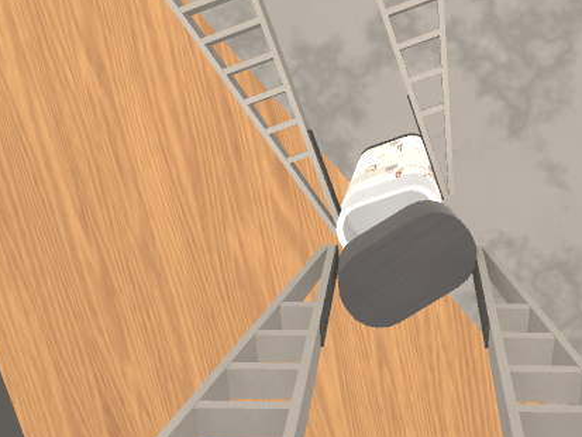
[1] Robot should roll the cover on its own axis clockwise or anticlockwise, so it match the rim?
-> clockwise
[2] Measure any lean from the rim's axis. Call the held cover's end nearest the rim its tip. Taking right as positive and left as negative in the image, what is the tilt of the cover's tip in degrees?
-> -7.0°
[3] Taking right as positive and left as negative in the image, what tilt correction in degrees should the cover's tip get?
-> 7.0°
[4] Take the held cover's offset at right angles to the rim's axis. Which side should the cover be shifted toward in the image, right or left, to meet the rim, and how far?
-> Left, 4 mm
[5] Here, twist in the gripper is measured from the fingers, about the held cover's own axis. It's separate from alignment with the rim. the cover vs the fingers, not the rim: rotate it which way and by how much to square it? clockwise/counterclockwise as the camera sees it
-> clockwise, 31.1°
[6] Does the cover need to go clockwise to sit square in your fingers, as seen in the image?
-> Yes
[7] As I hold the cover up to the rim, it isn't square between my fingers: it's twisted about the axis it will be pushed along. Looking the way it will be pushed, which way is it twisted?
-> Counterclockwise
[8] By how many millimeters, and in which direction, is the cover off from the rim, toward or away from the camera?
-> 1 mm away from the camera
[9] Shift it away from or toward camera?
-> Toward
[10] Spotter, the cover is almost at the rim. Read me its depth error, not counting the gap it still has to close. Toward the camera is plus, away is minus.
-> -1 mm
